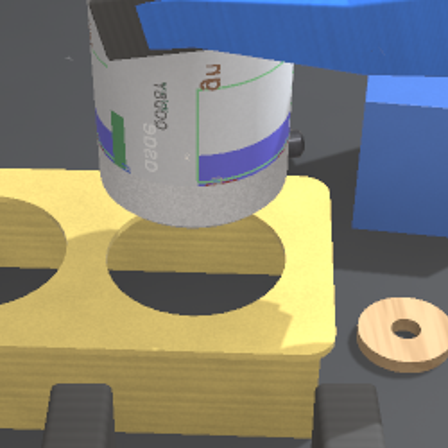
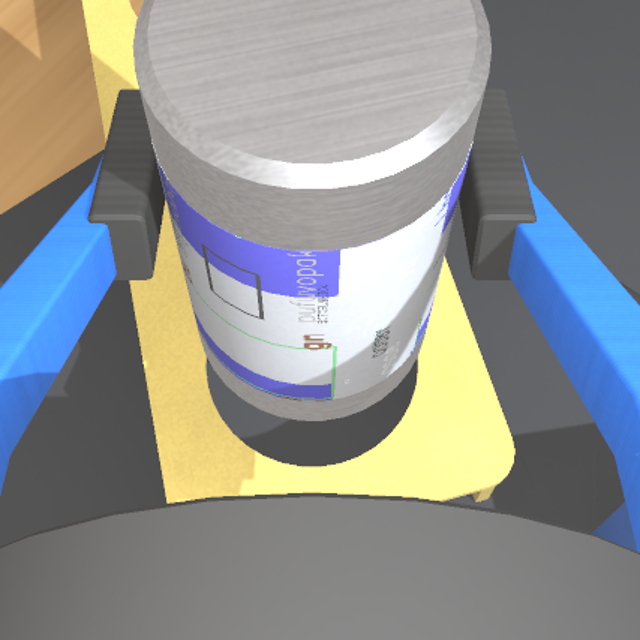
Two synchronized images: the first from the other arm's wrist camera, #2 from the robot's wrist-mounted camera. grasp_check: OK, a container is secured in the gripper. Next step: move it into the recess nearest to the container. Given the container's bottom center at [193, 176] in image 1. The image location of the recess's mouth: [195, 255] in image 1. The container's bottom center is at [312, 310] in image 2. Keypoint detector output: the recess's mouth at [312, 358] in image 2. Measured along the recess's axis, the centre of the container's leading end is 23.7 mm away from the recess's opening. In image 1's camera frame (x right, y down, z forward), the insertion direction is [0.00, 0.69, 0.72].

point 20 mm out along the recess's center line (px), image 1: [195, 189]
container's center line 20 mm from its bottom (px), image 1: [193, 101]
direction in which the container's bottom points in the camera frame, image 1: [0.00, 0.69, 0.72]
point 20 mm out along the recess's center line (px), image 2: [312, 320]
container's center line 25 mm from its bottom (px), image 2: [312, 250]
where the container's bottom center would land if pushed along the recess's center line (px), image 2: [312, 356]
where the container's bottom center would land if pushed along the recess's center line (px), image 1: [194, 255]
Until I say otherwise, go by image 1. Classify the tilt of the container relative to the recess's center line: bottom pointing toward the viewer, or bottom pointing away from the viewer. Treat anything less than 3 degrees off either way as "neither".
neither
